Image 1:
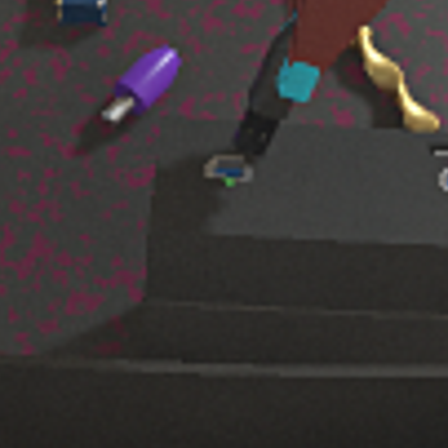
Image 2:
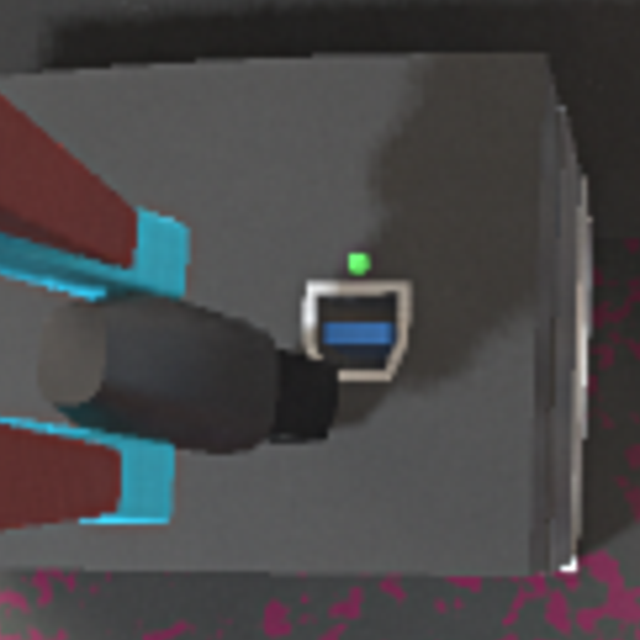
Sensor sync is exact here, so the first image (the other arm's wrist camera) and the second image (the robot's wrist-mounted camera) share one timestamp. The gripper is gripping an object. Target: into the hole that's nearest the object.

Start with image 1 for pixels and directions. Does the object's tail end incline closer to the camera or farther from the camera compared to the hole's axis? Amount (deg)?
closer, 2°
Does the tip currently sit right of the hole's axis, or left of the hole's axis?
right
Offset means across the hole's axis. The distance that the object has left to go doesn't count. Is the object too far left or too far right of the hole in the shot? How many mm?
Right, 4 mm
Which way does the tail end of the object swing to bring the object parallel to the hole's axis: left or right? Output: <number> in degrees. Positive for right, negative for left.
-18
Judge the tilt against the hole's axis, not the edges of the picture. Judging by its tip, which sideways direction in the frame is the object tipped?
Left
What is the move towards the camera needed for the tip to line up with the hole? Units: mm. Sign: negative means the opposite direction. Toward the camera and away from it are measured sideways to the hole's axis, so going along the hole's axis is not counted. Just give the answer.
8
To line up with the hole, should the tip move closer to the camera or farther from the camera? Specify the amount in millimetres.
closer, 8 mm
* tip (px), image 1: (247, 144)
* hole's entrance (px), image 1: (228, 168)
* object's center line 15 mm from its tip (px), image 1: (271, 96)
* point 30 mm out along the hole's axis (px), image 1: (237, 57)
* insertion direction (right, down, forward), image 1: [-0.04, 0.92, 0.40]
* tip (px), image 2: (303, 405)
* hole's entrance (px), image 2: (355, 331)
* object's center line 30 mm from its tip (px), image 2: (104, 360)
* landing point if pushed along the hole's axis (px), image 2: (309, 407)
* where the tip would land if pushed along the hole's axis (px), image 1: (246, 153)
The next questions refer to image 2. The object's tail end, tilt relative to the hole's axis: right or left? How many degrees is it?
left, 18°
